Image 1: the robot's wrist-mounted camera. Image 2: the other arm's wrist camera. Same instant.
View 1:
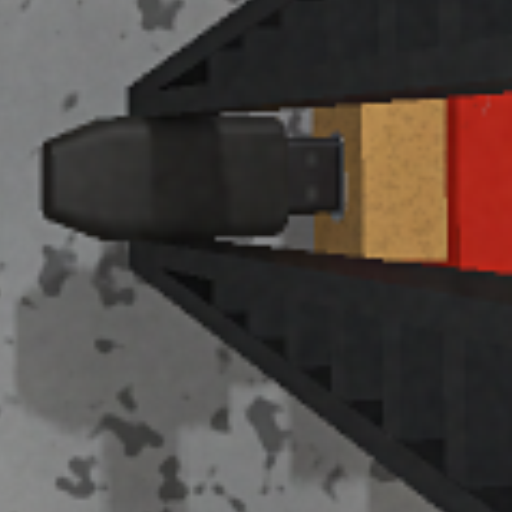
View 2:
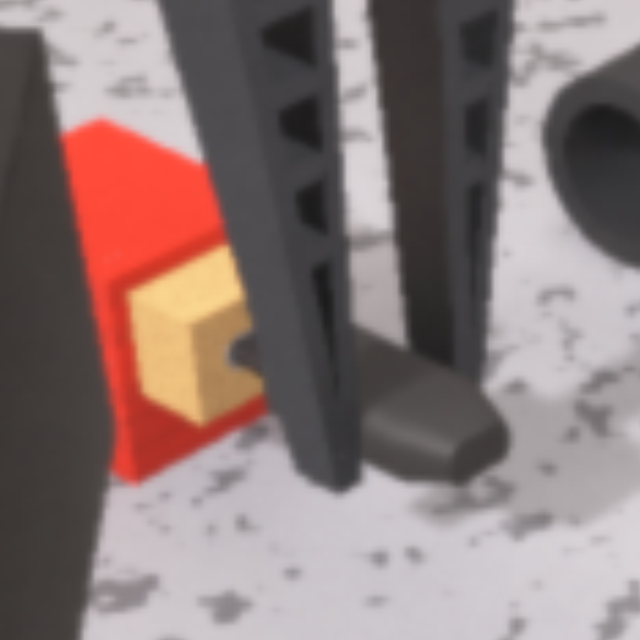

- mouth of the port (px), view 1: (336, 176)
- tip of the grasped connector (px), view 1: (335, 175)
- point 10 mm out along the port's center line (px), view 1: (250, 178)
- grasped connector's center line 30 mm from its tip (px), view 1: (68, 180)
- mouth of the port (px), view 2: (261, 340)
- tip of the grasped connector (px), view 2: (261, 342)
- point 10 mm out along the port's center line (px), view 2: (327, 373)
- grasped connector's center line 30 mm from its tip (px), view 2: (464, 445)
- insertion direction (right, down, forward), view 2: [-0.74, -0.36, 0.57]
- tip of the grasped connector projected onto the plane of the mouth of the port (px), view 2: (260, 341)
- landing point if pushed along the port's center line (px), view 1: (336, 175)

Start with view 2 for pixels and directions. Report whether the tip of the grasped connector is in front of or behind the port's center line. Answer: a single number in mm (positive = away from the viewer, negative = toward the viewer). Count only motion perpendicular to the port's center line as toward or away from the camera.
0

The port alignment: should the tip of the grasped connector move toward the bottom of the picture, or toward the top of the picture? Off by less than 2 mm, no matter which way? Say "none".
none

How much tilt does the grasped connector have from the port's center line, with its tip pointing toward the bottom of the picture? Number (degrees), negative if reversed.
0

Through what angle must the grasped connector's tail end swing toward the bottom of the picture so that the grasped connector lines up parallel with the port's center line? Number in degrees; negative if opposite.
0

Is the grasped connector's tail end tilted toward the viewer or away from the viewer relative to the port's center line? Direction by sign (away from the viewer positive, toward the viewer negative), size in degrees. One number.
0
